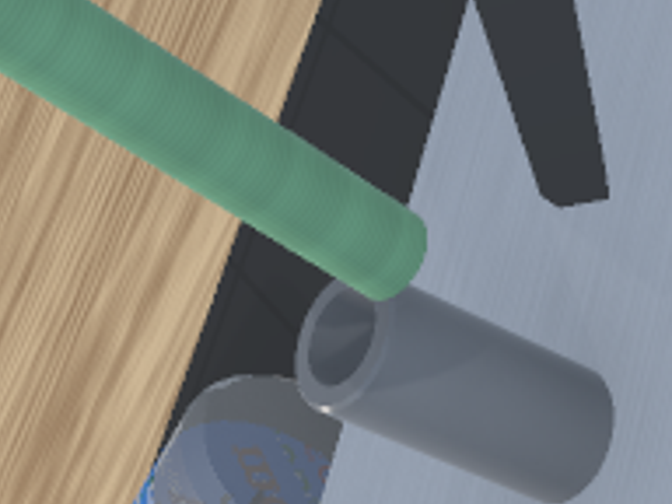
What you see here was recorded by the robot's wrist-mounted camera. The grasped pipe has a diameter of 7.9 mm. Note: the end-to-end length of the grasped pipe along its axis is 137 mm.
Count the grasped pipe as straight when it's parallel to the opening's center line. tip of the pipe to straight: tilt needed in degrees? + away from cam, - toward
-3°
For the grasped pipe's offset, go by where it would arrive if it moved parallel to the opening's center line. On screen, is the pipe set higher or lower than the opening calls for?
higher
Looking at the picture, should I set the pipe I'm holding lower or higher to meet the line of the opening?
lower
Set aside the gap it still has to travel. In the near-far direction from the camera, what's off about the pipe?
It's too near the camera.
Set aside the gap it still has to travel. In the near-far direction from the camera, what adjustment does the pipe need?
Move it farther from the camera.
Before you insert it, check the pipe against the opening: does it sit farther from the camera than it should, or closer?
Closer
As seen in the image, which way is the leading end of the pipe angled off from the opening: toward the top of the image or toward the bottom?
bottom
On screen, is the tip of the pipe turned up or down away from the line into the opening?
down
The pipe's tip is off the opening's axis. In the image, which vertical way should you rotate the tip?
Up
